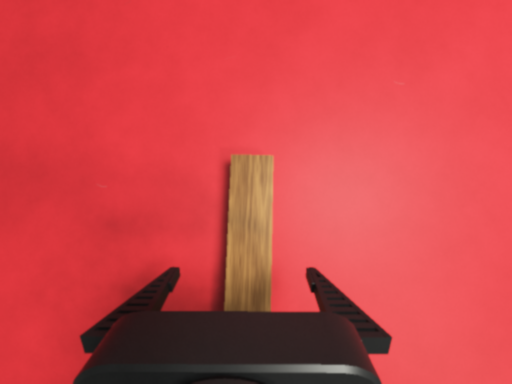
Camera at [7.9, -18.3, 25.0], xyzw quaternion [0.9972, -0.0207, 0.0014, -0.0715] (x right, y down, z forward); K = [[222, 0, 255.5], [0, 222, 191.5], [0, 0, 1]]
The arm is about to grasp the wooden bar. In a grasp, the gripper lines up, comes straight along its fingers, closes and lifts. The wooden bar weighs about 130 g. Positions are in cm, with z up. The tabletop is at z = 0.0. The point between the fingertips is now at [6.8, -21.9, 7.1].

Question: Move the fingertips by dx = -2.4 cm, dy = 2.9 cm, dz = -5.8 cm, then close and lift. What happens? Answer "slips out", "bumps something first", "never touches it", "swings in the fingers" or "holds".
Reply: bumps something first

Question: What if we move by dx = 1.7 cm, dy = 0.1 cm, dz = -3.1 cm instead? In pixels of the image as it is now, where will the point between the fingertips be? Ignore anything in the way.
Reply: [263, 262]

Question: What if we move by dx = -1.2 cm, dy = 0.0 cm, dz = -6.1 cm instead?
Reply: [234, 259]
